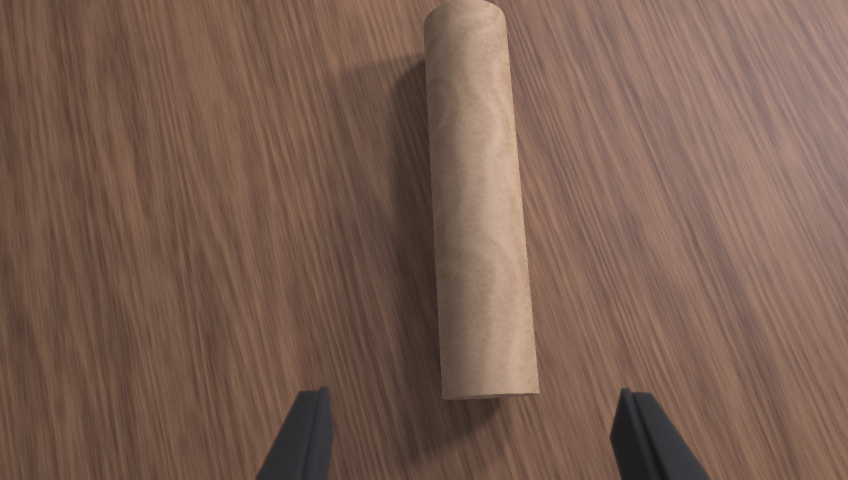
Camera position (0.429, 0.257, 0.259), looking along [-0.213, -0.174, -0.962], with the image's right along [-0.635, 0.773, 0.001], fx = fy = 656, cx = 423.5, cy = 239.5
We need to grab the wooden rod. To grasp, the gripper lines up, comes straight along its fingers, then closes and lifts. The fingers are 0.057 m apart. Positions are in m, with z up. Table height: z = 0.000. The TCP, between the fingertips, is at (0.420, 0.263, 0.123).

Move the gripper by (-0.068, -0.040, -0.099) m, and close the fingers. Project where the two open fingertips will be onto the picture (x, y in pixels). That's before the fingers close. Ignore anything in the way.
(407, 205) and (558, 206)

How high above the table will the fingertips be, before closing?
0.024 m

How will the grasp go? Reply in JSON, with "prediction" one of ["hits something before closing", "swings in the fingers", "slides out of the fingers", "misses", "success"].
{"prediction": "success"}

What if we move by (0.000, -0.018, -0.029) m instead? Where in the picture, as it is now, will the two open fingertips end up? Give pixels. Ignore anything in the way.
(292, 365) and (521, 366)
